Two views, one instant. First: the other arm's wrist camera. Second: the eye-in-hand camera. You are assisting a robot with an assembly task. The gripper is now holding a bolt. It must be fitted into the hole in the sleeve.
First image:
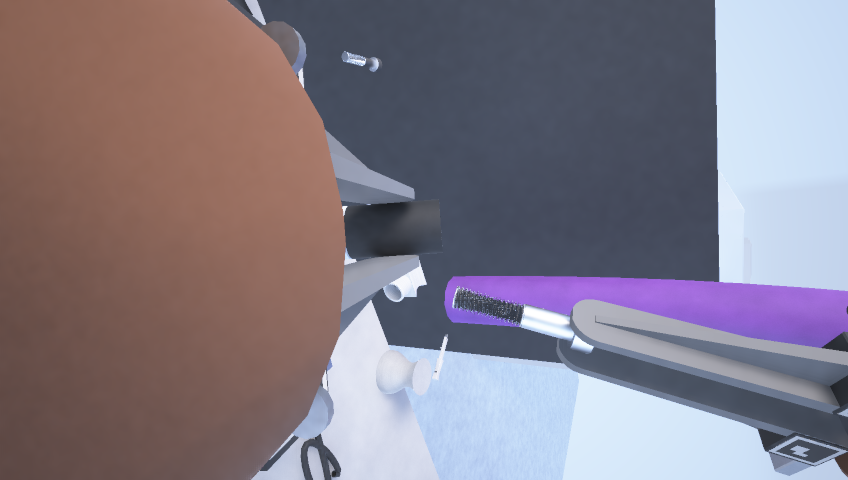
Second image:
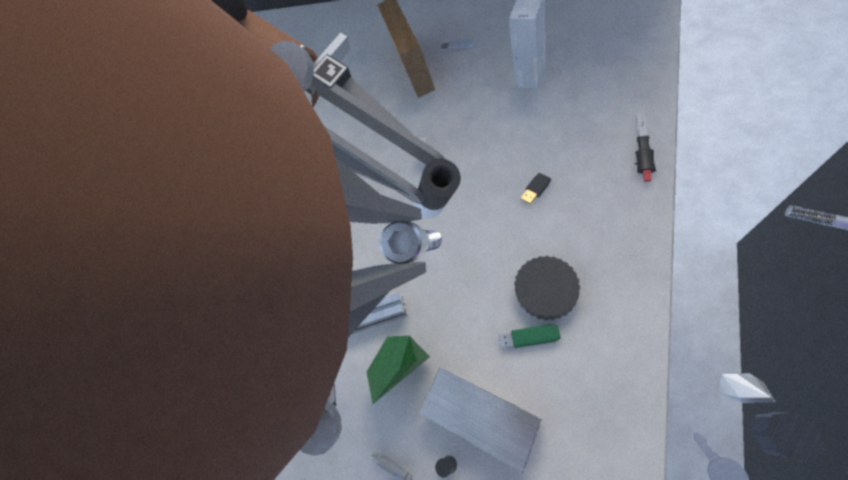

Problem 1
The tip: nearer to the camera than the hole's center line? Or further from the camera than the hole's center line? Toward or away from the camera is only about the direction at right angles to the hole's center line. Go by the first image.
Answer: Further
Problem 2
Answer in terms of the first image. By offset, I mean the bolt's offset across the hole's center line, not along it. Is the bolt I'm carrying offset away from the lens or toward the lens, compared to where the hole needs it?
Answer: It's offset away from the lens.
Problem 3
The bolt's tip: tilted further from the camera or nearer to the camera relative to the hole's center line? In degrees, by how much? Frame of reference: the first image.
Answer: 9 degrees further
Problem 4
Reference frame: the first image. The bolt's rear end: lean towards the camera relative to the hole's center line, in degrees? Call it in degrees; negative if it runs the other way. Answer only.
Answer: 9
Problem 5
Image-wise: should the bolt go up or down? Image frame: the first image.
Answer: Up
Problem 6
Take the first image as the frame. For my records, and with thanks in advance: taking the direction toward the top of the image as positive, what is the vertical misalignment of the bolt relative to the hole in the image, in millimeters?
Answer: -28.7 mm
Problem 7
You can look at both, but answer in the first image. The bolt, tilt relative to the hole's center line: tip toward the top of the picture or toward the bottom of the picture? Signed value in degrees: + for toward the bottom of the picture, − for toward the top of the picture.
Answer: -18
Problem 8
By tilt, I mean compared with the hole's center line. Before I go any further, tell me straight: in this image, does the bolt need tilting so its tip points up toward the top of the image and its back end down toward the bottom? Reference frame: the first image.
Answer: No
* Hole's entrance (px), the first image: [440, 226]
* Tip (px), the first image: [455, 296]
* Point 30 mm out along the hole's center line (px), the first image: [519, 220]
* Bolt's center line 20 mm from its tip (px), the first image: [501, 309]
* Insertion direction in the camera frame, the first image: [-1.00, 0.07, 0.04]
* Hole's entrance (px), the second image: [441, 177]
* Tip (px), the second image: [432, 240]
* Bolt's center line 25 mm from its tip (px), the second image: [420, 241]
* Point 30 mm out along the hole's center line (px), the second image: [451, 157]
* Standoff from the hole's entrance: 3.9 mm
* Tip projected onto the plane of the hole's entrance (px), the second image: [431, 241]
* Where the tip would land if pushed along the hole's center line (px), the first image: [445, 297]
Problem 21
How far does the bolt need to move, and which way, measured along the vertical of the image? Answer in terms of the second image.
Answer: 33.6 mm toward the top
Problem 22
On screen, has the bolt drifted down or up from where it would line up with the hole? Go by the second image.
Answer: Down
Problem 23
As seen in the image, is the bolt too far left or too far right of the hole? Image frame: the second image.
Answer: Too far left
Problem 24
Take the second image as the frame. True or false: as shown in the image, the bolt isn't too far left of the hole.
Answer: False
